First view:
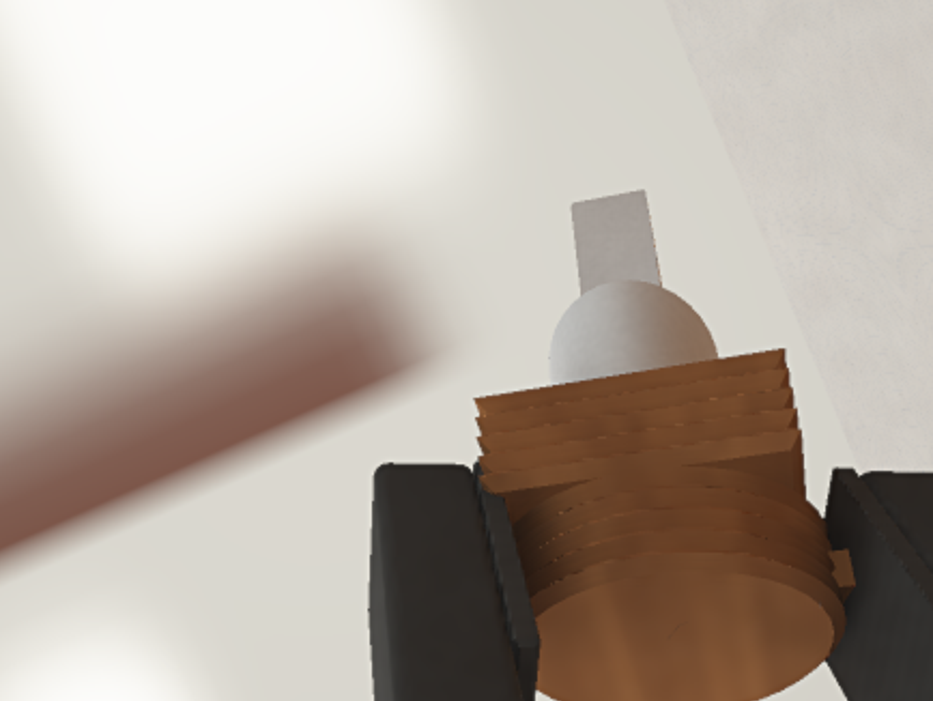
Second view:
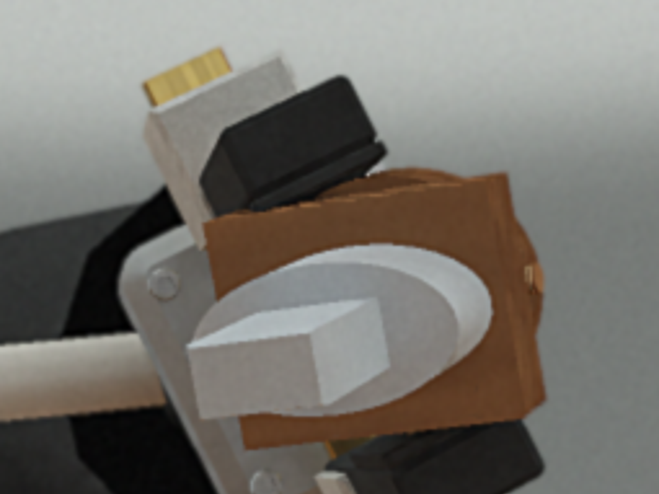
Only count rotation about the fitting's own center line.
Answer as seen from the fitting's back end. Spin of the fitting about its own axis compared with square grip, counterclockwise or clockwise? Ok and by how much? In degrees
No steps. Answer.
counterclockwise, 18°
